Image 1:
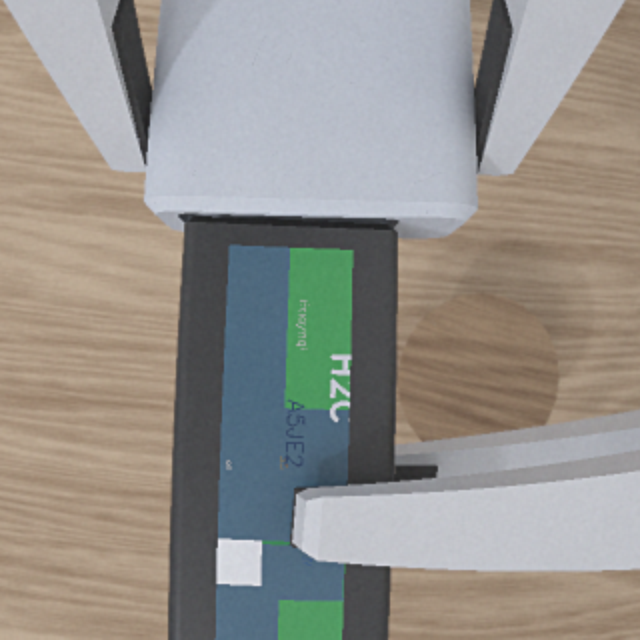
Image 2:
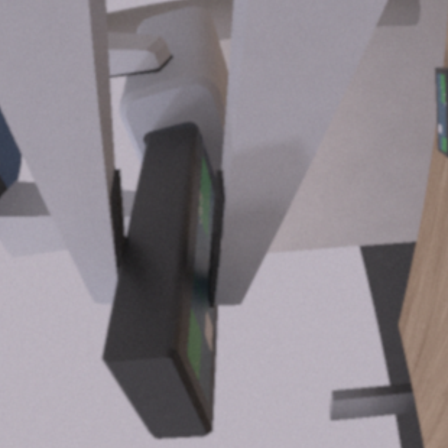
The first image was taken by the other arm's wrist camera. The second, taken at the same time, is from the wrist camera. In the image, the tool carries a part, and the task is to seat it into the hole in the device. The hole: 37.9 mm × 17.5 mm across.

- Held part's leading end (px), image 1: (290, 228)
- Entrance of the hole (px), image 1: (288, 224)
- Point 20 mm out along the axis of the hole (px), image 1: (285, 337)
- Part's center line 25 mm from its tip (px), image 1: (285, 369)
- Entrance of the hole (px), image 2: (186, 175)
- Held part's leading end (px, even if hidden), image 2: (186, 176)
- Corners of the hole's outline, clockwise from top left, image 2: (140, 133), (196, 119), (227, 214), (177, 225)
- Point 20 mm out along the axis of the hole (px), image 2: (185, 215)
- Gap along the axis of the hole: 0.7 mm
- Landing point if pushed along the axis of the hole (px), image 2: (186, 174)
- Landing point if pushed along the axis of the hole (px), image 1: (290, 224)

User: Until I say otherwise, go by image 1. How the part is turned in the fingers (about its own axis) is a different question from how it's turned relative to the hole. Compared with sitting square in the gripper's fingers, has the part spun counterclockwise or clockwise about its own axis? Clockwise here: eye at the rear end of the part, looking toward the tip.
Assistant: Counterclockwise

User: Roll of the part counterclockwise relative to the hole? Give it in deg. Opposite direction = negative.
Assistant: -2

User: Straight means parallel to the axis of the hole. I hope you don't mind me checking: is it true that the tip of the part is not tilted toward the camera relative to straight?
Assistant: Yes

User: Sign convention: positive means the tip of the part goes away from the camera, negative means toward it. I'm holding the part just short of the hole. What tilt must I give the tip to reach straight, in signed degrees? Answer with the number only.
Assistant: -3

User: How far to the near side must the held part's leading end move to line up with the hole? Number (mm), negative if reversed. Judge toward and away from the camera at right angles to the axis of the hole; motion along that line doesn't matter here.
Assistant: 0.1
